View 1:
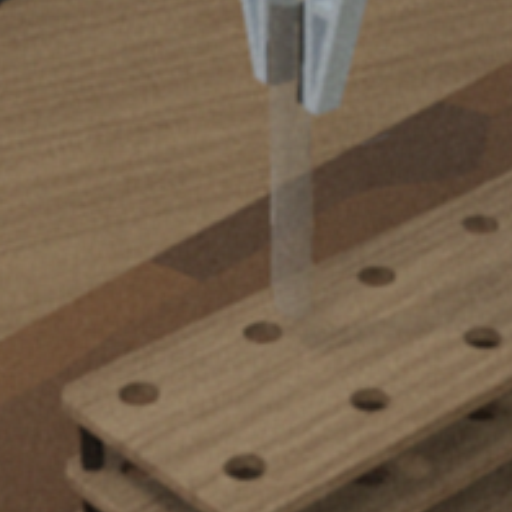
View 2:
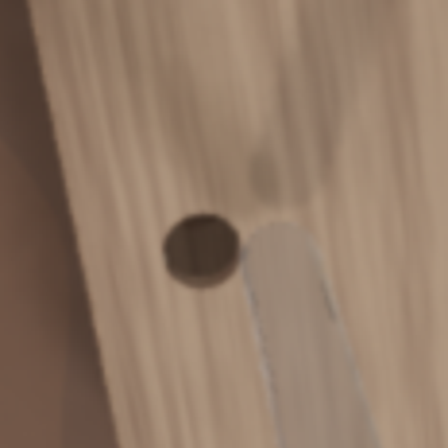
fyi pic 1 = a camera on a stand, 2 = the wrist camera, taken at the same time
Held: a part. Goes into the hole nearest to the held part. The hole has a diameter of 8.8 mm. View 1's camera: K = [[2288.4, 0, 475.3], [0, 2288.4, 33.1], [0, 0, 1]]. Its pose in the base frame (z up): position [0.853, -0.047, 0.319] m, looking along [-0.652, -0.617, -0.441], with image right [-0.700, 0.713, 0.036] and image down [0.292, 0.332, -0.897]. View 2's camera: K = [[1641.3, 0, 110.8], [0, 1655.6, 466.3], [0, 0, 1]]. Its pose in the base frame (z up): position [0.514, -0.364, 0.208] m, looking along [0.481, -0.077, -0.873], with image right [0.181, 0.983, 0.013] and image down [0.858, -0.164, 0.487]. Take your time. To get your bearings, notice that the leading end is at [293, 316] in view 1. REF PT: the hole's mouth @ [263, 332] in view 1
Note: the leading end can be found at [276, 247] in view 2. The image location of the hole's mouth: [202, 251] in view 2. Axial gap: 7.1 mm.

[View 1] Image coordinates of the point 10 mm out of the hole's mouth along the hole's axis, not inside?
[262, 293]
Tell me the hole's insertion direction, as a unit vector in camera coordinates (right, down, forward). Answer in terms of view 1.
[-0.04, 0.90, 0.44]
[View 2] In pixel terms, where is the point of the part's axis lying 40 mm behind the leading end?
[326, 435]
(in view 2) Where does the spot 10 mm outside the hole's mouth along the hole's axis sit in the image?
[208, 288]
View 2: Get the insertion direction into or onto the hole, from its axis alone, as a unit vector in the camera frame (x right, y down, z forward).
[-0.01, -0.49, 0.87]
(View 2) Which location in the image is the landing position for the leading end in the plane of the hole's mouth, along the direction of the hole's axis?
[270, 222]
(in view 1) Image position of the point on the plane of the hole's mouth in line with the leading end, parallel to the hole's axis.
[293, 343]
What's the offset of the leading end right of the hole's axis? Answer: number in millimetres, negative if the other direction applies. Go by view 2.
8
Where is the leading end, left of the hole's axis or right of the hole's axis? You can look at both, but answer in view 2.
right
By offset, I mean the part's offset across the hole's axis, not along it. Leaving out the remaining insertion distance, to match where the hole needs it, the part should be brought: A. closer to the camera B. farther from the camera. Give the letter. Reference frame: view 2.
B
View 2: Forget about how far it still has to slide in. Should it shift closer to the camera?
No
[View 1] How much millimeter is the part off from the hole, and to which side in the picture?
6 mm to the right
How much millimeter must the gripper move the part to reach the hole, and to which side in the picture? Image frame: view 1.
6 mm to the left
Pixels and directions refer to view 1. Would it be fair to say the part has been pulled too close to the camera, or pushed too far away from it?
pulled
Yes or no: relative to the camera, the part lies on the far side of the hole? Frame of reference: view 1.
No
